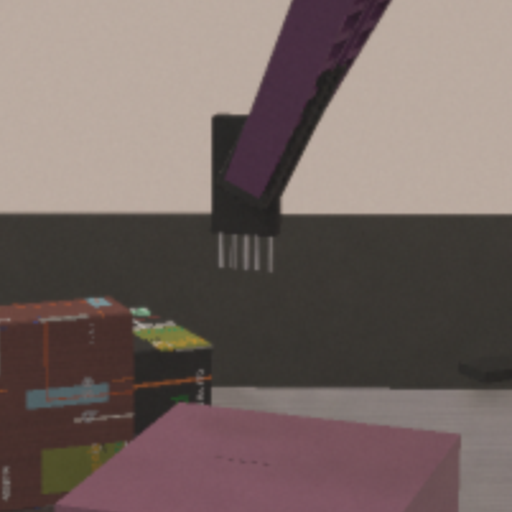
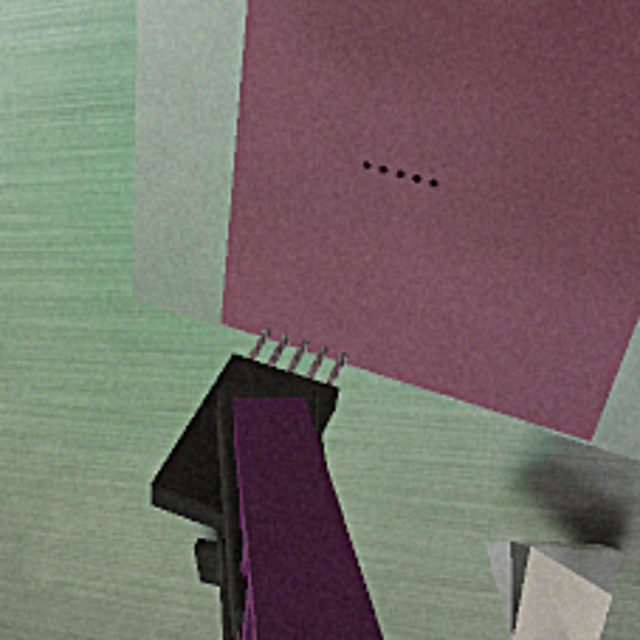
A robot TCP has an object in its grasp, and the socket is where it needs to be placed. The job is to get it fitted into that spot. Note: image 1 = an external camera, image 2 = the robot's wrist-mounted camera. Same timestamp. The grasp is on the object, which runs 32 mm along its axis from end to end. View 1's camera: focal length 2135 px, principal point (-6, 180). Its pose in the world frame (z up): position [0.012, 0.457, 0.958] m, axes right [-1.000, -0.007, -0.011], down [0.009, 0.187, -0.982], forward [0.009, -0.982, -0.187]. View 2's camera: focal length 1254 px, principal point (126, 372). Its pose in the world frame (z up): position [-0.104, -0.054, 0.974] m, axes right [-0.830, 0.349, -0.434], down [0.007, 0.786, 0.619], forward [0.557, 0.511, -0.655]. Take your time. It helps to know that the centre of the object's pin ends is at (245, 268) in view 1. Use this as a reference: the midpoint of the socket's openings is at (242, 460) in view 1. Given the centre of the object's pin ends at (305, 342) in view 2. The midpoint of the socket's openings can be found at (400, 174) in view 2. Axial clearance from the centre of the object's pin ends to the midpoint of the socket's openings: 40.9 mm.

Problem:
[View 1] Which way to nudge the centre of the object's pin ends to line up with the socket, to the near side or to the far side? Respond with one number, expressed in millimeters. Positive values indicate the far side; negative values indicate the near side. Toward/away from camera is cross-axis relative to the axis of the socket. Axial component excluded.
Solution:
0.0
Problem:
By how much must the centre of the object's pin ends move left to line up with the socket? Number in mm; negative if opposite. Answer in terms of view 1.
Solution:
+0.1
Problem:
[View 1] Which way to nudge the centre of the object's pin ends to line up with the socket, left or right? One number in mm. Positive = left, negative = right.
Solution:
+0.1
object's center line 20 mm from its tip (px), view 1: (246, 172)
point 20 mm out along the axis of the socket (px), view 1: (243, 367)
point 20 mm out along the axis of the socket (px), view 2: (357, 250)
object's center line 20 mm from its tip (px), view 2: (245, 447)
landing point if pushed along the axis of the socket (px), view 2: (400, 174)
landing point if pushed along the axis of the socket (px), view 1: (243, 460)
